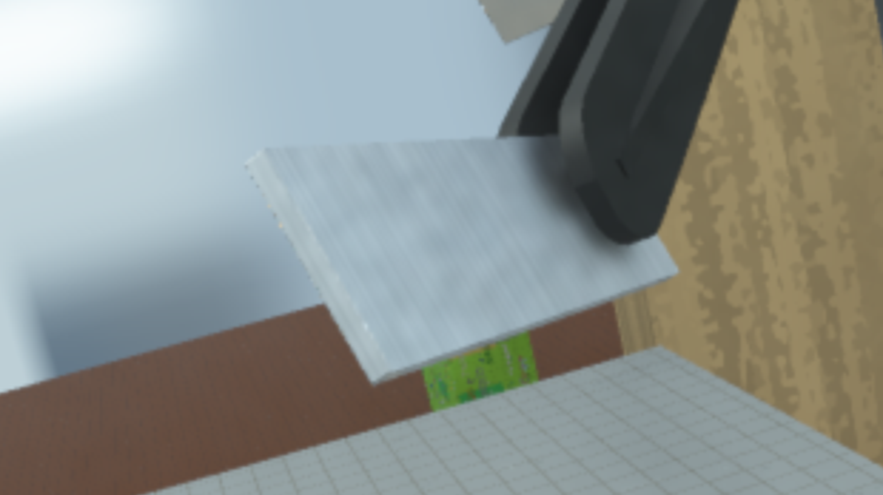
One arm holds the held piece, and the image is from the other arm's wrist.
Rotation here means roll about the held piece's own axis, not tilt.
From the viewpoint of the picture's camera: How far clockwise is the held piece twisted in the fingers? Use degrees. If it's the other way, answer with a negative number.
-14.4
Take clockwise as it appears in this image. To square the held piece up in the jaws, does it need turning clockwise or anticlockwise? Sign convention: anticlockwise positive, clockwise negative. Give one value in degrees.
-14.4
